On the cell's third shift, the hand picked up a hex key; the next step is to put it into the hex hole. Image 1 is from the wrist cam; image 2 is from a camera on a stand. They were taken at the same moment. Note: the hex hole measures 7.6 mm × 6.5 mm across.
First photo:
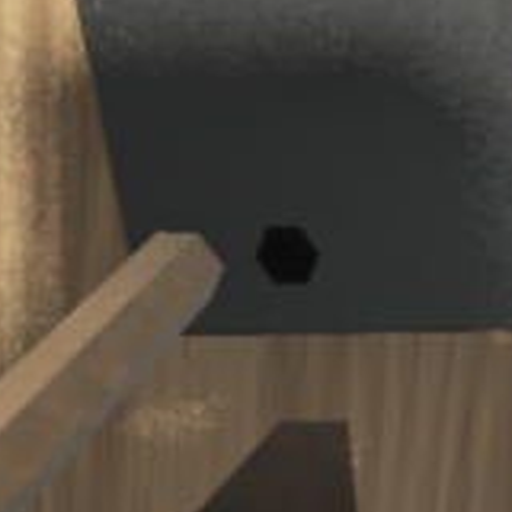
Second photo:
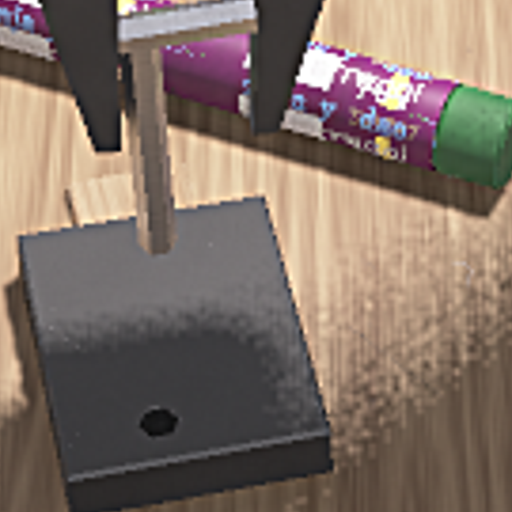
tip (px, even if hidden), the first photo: (185, 264)
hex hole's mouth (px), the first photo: (286, 255)
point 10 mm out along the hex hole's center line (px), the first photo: (260, 283)
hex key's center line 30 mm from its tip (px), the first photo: (28, 425)
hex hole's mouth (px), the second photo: (158, 421)
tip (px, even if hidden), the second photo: (158, 242)
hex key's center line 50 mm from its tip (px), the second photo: (140, 62)
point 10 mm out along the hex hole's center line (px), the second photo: (157, 386)
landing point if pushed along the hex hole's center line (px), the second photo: (165, 377)
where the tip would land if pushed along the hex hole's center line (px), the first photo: (300, 164)

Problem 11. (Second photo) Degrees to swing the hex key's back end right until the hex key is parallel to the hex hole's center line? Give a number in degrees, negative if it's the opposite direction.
+1.8

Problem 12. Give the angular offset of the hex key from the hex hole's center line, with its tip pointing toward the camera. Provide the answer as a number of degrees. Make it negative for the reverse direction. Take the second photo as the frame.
-4.7

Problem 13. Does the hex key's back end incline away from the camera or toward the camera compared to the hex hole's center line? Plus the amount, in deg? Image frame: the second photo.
toward, 4.7°

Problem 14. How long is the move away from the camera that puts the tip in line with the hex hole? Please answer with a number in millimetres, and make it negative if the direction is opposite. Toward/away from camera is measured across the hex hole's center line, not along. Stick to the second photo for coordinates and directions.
-10.7

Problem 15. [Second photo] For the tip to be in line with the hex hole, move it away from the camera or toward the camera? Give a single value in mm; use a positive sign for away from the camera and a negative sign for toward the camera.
-10.7

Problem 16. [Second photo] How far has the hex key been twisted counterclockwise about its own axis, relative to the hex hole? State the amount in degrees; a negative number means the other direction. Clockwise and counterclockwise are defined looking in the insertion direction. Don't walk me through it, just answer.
-1.3

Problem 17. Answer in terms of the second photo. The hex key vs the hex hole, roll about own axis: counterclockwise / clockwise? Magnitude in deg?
clockwise, 1.3°
